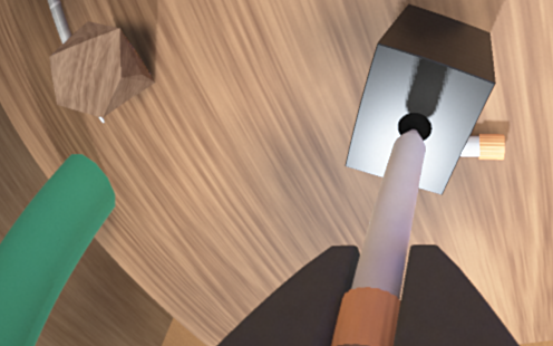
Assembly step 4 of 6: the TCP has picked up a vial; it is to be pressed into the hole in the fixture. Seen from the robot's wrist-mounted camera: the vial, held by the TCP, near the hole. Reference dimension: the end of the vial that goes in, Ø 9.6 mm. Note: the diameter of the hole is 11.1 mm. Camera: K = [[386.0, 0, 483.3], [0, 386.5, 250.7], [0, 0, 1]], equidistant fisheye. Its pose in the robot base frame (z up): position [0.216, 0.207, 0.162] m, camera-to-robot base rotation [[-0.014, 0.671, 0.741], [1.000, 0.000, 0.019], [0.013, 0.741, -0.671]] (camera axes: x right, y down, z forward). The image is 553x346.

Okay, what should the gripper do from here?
It's lined up and straight, so push it straight in.
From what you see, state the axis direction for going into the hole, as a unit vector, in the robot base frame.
[0.00, 0.00, -1.00]
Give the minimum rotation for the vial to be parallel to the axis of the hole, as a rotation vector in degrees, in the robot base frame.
[0, 0, 0]
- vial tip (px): [413, 133]
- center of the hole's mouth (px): [414, 128]
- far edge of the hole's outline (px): [410, 142]
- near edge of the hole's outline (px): [418, 113]
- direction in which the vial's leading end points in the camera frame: [-0.01, -0.74, 0.67]
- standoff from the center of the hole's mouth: 3 mm
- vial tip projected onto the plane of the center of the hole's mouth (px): [414, 128]
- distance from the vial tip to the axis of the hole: 0 mm
